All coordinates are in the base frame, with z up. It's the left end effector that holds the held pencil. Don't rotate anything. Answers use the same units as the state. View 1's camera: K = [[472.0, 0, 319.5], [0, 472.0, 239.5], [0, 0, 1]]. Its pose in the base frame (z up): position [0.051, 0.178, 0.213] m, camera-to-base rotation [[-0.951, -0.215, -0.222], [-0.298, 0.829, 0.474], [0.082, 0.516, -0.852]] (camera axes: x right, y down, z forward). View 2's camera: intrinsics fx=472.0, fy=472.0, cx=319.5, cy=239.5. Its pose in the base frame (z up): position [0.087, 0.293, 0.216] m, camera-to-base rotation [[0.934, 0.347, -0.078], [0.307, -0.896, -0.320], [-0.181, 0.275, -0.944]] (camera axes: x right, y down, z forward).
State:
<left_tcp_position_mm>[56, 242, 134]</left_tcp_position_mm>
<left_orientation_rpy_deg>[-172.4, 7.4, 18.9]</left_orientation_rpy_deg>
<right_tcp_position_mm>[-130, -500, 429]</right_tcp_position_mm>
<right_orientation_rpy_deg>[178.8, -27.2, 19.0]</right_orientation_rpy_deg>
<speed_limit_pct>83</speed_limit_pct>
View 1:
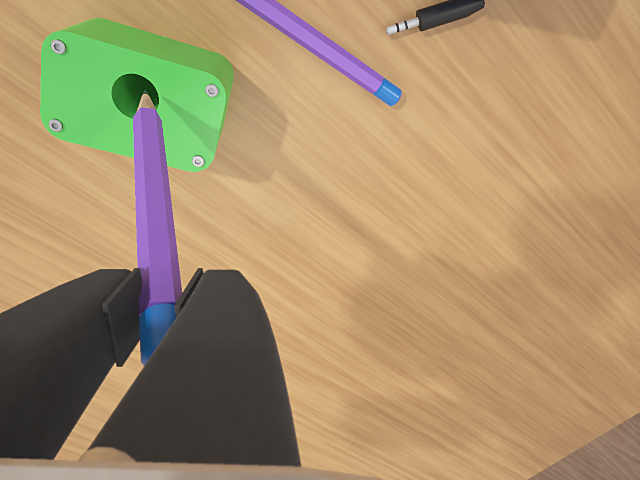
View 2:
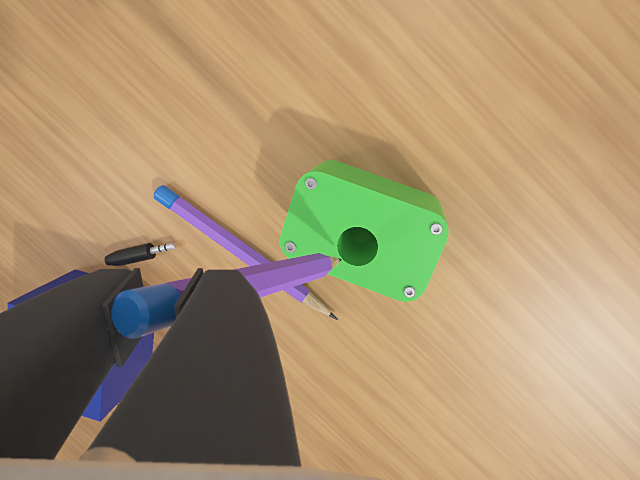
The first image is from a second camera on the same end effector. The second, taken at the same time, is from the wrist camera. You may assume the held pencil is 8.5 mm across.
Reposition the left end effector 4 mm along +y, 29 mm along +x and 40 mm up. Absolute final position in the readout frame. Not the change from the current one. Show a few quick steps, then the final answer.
Now at [56, 242, 134]
Move by [29, 4, 40]
x: 56 + 29 = 85
y: 242 + 4 = 246
z: 134 + 40 = 174
So: [85, 246, 174]
